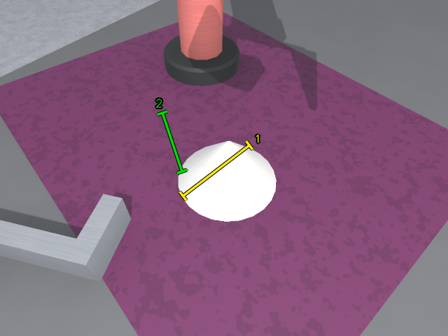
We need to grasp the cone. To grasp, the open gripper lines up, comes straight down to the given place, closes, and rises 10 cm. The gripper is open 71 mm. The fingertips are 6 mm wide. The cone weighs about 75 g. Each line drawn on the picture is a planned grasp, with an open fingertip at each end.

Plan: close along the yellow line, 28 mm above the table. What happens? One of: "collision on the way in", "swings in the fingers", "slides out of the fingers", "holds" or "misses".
slides out of the fingers
